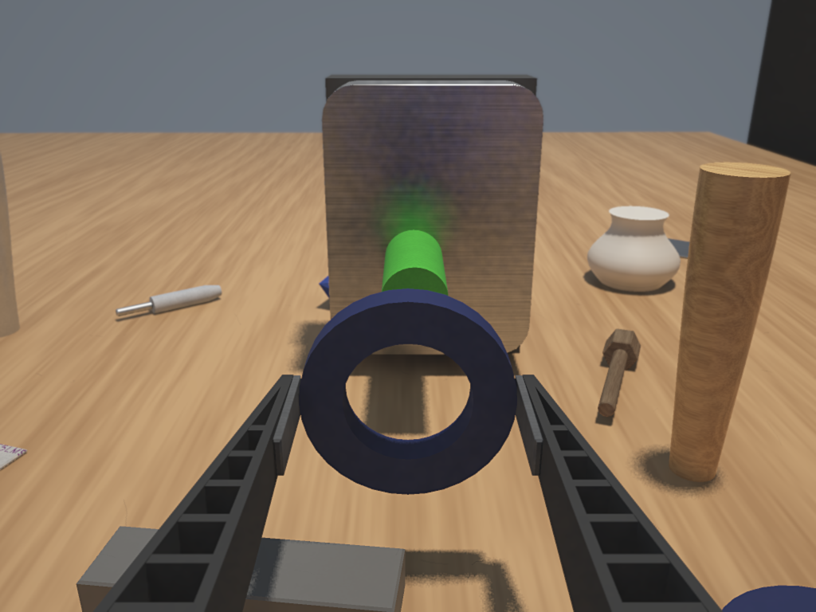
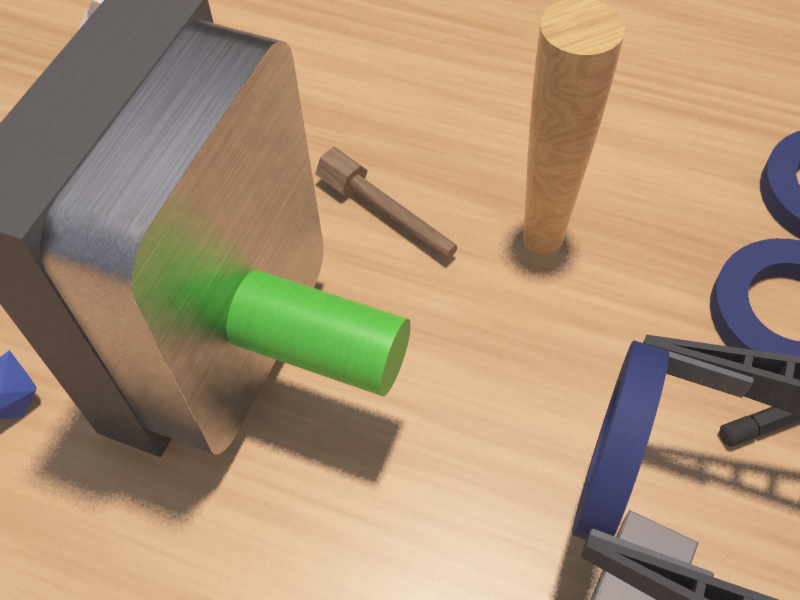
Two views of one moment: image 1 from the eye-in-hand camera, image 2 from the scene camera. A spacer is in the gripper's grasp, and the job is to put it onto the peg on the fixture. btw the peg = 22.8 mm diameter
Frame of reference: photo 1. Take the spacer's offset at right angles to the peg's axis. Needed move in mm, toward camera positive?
1.1 mm

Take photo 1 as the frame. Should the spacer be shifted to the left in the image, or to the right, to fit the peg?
It should be shifted to the right.

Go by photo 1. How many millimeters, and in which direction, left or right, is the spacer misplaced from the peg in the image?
2.3 mm, left

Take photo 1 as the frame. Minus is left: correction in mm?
2.3 mm
